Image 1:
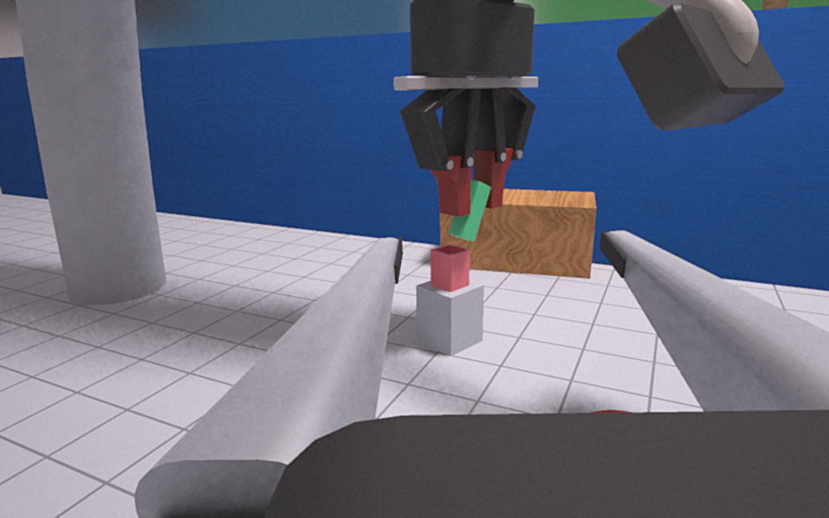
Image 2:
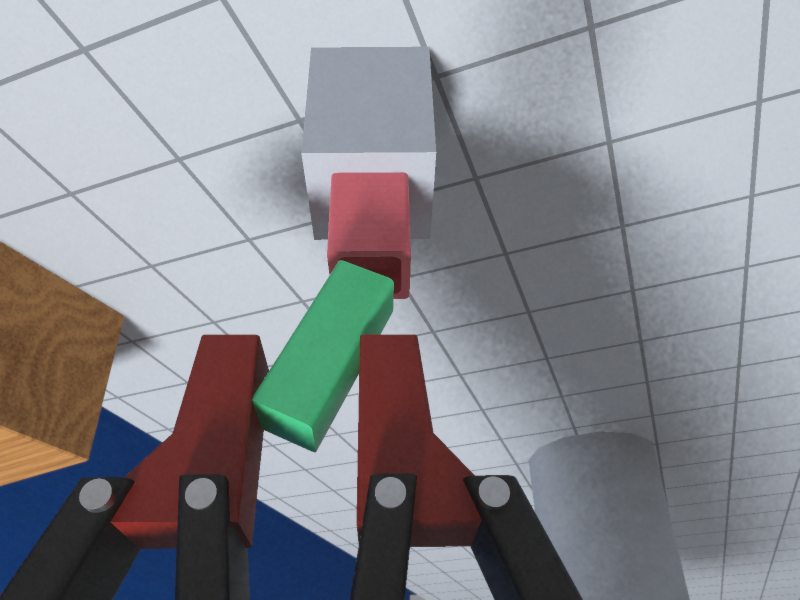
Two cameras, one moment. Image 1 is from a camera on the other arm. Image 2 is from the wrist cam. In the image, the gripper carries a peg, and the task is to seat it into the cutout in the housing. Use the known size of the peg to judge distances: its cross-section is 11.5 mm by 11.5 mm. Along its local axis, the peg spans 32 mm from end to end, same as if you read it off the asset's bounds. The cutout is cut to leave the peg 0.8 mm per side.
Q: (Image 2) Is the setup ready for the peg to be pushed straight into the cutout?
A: Not yet. Tilt the peg's back end 25 degrees right, pivoting on its tip. Move the peg 0.001 m right and 0.008 m away from the camera. Then push it straight in.
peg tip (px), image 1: (461, 237)
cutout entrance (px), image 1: (450, 249)
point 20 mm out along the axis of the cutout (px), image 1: (450, 215)
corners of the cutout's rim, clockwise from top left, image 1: (433, 249), (449, 245), (466, 249), (450, 254)
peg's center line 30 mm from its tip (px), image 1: (477, 186)
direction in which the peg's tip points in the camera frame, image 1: [-0.30, 0.96, -0.01]
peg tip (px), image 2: (366, 287)
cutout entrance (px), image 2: (369, 276)
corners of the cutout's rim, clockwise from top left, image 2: (336, 257), (401, 256), (401, 294), (340, 294)
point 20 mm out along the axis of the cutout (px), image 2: (369, 360)
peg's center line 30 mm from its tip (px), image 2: (289, 417)
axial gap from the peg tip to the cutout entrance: 0.009 m
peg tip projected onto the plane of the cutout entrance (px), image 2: (366, 252)
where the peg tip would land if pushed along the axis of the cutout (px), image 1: (461, 252)

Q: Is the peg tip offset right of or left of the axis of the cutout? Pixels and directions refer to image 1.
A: right

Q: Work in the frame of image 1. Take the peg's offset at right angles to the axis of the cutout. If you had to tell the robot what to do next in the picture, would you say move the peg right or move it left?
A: I'd say move it left.
